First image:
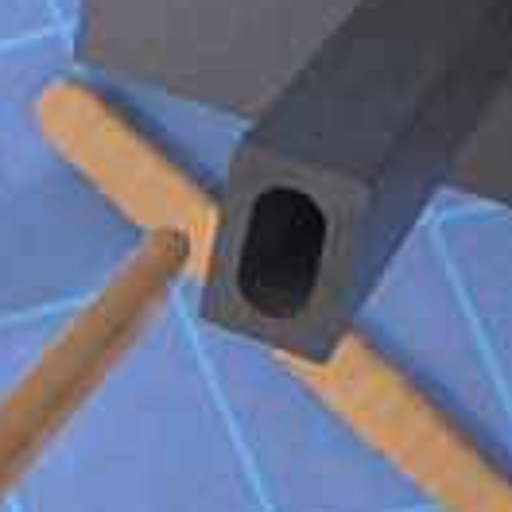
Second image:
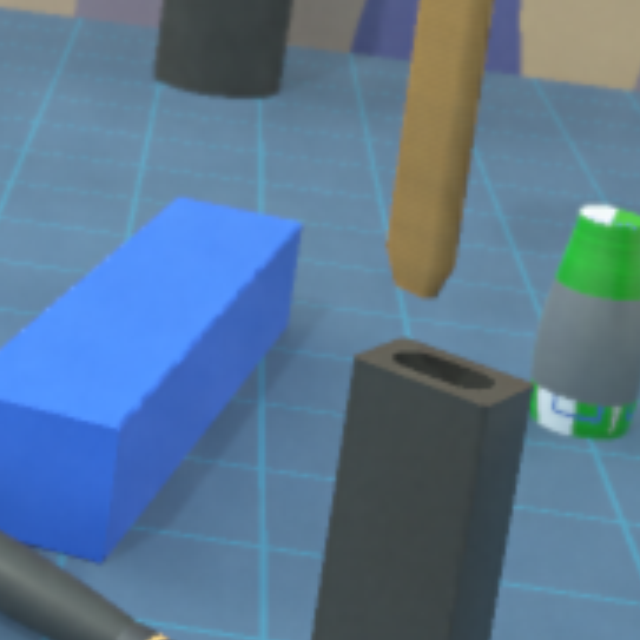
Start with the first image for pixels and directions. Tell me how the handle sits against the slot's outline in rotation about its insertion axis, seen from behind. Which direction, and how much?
Clockwise, 16 degrees
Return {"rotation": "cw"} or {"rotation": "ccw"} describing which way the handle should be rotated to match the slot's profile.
{"rotation": "ccw"}
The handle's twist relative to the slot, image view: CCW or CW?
CW
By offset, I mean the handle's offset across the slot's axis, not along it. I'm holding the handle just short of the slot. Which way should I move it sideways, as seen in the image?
Right.
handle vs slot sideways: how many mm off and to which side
6 mm, left
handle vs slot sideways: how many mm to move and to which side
6 mm, right
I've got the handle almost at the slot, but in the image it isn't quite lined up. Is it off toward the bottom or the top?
top
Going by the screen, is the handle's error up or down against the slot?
The error is up on the screen.
